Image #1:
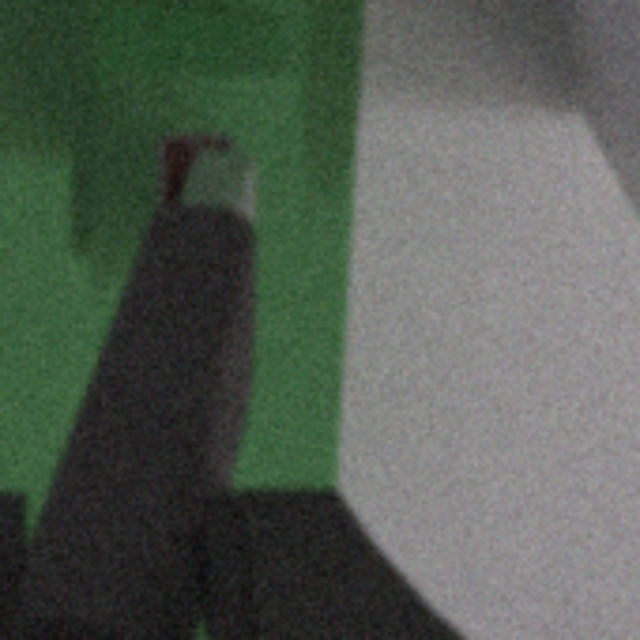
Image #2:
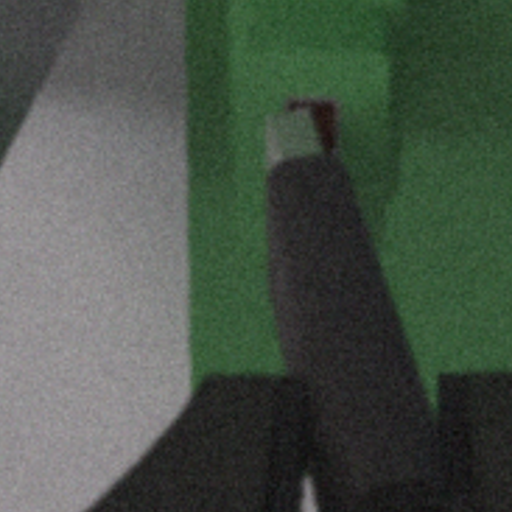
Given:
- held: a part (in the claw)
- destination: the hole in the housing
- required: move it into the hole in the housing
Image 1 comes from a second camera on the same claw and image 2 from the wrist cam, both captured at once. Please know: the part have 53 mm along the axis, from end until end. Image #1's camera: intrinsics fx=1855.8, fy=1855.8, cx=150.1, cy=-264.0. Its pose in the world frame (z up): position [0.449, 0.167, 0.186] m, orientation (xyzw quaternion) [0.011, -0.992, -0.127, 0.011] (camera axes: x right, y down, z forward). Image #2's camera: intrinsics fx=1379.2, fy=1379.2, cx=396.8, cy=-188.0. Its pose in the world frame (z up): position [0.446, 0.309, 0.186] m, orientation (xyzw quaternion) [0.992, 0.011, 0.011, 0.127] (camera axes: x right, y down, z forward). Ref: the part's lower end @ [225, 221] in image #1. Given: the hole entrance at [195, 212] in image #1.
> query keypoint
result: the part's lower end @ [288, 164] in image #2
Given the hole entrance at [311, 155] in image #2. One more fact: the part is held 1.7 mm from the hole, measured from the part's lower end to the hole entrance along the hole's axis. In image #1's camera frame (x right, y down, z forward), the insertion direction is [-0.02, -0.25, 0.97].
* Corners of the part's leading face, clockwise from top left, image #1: [197, 147], [256, 152], [253, 295], [196, 289]
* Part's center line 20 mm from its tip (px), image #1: [183, 367]
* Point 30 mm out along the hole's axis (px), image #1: [215, 455]
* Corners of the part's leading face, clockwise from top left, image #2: [265, 113], [309, 109], [310, 213], [267, 218]
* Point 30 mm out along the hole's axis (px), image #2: [296, 333]
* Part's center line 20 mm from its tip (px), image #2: [320, 277]
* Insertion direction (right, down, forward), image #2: [-0.02, -0.25, 0.97]
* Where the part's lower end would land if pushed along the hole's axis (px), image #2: [289, 156]
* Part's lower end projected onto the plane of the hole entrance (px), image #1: [224, 211]
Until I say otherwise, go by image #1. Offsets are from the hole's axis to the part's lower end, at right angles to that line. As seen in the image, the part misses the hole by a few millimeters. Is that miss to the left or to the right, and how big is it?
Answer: To the right, 2.3 mm
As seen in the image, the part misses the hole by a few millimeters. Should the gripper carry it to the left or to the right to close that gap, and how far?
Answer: To the left, 2.3 mm
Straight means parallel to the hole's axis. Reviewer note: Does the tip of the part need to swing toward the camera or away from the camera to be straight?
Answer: The tip needs to swing 2.2° toward the camera.
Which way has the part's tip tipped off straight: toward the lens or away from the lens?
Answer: Away from the lens, by 2.2°.
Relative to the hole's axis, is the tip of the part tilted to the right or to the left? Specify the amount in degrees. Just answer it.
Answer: 11.2 degrees right
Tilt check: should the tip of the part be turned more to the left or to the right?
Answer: left
